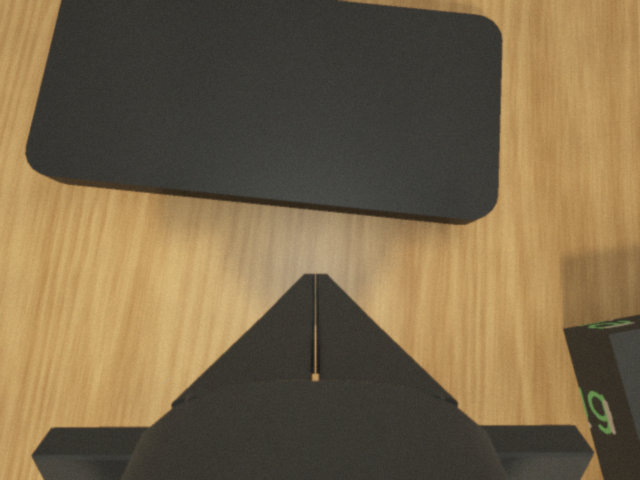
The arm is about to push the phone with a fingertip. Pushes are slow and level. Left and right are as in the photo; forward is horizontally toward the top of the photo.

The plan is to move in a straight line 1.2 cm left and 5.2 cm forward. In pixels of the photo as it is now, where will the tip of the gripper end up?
[281, 137]

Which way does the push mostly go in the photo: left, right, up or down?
up

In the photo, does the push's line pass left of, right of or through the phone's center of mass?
Through it

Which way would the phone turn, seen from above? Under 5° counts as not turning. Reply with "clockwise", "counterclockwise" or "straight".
straight
